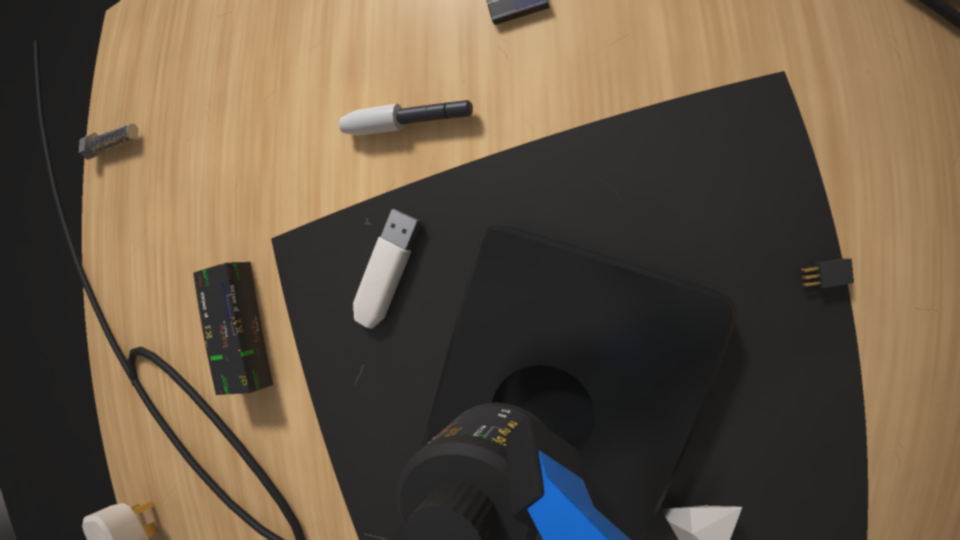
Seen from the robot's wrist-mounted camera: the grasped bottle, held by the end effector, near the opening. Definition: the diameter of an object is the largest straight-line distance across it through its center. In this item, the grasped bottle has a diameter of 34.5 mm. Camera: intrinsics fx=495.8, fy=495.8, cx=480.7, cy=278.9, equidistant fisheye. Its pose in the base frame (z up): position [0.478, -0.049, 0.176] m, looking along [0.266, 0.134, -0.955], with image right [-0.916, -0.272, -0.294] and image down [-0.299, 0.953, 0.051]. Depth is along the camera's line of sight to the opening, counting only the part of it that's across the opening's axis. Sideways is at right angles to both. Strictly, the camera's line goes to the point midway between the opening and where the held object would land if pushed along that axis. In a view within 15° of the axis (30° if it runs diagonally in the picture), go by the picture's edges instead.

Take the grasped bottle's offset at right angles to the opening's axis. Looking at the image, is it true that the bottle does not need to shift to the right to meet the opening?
No
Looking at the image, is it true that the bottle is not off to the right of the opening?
Yes
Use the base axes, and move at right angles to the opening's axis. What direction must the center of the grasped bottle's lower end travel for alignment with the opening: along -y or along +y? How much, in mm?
4.6 mm -y
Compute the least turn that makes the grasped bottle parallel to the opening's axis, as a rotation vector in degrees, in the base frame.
[0, 0, 0]
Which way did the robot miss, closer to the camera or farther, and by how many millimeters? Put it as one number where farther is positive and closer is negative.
+5.5 mm
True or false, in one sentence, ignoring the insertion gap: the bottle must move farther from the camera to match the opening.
False, it must not move farther from the camera.
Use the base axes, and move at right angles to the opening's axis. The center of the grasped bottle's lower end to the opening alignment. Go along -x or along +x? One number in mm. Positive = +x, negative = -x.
-4.9
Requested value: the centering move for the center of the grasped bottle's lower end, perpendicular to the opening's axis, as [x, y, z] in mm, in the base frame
[-4.9, -4.6, 0.0]
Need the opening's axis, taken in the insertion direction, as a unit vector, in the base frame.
[0.00, 0.00, -1.00]
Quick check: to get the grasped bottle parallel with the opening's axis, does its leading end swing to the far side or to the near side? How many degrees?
0°
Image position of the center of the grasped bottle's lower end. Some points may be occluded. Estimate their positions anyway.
[501, 457]
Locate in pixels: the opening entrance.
[541, 416]
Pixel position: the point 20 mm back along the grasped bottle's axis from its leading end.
[481, 487]
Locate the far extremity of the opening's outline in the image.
[516, 457]
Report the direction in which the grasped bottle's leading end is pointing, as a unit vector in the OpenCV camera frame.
[0.29, -0.05, 0.95]
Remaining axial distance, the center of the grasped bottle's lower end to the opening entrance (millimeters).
30.1 mm
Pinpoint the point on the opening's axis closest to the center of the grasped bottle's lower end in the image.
[522, 449]
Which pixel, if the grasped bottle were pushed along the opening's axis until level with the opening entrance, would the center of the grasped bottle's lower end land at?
[524, 423]
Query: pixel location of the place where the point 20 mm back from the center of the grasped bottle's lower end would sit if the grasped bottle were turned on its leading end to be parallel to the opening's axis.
[481, 487]
